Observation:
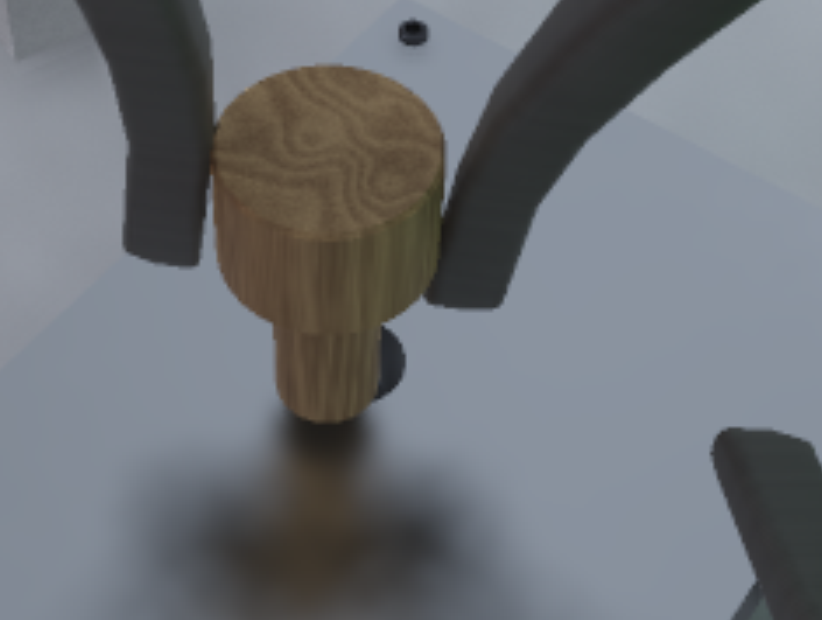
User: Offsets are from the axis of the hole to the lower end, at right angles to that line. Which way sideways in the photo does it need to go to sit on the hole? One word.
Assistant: right

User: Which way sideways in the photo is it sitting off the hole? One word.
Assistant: left

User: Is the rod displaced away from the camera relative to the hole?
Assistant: No

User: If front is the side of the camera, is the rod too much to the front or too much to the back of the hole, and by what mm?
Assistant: Too much to the front, 5.6 mm.

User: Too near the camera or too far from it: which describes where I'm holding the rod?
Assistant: Too near the camera.
